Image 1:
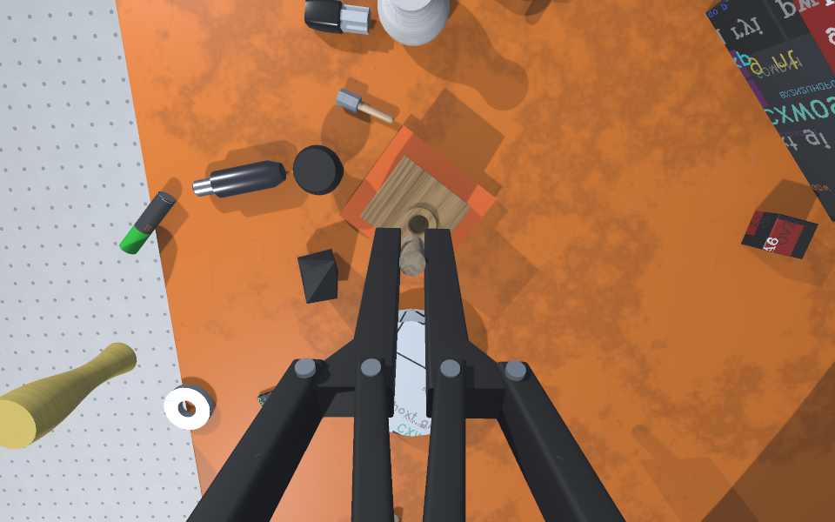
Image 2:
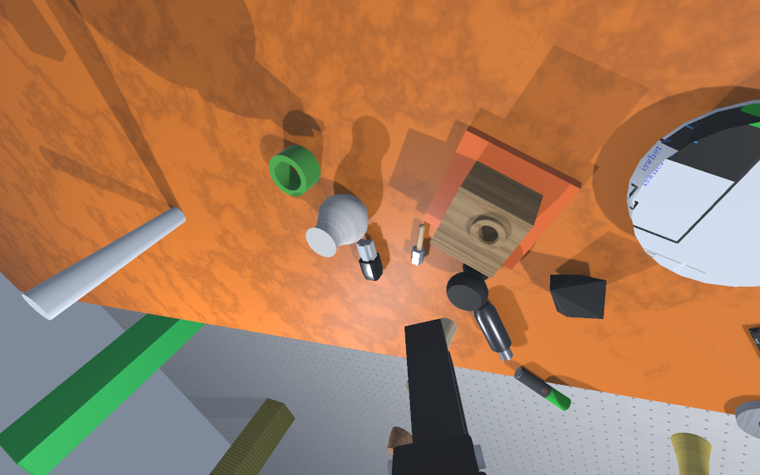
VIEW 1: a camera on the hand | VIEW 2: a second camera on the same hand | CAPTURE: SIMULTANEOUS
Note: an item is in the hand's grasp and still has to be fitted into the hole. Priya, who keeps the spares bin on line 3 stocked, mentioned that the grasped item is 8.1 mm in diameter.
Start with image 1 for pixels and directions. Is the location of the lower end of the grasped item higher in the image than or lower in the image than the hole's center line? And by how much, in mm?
Higher, 0.1 mm
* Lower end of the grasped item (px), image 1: (412, 245)
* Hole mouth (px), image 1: (419, 224)
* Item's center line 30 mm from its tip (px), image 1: (412, 262)
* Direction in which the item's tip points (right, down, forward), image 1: [-0.01, -0.21, 0.98]
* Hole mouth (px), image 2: (487, 234)
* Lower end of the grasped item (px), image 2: (447, 325)
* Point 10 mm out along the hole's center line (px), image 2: (481, 246)
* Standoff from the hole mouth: 62.3 mm
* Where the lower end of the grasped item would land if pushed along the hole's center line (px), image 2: (487, 236)
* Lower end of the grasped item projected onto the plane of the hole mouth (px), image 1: (417, 224)
